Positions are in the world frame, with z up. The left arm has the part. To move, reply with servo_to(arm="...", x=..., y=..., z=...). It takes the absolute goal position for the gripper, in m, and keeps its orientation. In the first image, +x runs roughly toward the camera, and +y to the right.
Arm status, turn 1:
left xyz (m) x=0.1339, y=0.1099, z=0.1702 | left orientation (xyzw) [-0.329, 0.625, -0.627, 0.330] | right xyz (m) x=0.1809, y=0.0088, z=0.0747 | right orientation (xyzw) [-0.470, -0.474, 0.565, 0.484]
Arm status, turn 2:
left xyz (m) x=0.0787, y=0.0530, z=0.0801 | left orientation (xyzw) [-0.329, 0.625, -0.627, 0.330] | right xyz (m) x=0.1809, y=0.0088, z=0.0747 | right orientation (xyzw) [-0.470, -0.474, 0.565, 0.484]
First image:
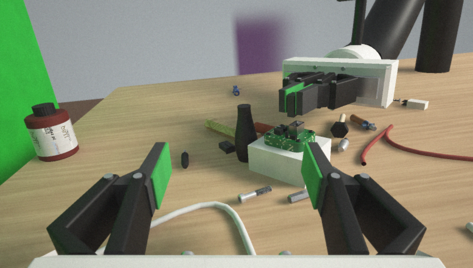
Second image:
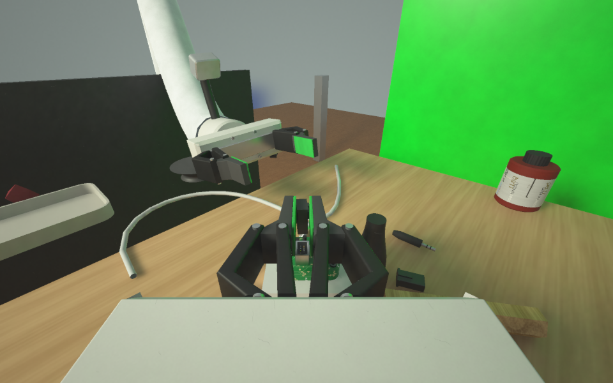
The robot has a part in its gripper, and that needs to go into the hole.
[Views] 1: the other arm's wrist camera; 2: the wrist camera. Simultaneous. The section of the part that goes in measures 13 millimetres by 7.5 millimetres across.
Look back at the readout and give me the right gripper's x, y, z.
x=0.1809, y=0.0088, z=0.0747
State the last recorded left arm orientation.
[-0.329, 0.625, -0.627, 0.330]
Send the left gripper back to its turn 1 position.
servo_to(arm="left", x=0.1339, y=0.1099, z=0.1702)
